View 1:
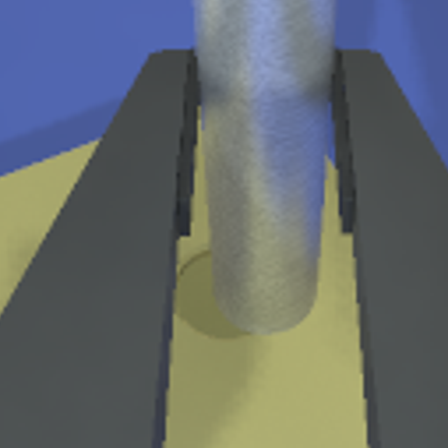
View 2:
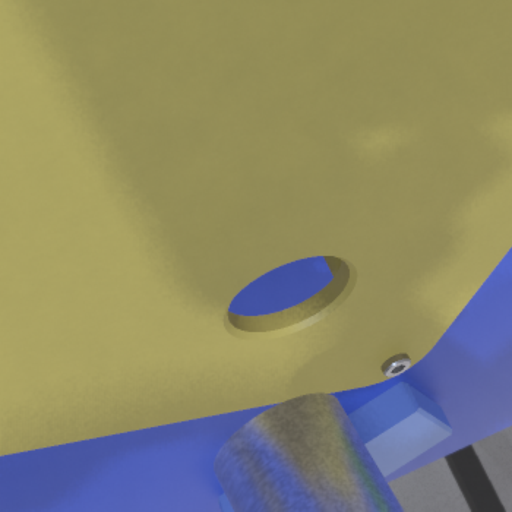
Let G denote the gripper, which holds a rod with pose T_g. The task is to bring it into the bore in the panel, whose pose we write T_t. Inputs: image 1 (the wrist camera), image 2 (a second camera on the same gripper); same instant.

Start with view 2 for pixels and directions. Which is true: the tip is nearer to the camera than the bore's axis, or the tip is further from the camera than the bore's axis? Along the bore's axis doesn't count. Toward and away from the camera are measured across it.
nearer

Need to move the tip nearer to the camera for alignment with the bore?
no

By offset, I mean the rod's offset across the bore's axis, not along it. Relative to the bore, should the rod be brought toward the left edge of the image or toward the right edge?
It should be brought toward the right edge.

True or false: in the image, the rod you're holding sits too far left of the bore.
True

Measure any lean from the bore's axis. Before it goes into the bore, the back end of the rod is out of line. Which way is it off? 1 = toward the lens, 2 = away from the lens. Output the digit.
1
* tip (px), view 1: (265, 287)
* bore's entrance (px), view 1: (225, 290)
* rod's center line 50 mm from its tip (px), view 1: (265, 67)
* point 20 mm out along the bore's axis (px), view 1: (237, 225)
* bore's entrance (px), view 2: (292, 299)
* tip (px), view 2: (278, 437)
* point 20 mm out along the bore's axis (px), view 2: (360, 449)
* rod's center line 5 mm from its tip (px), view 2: (301, 477)
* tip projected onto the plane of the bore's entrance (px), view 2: (225, 307)
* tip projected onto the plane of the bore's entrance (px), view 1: (253, 336)
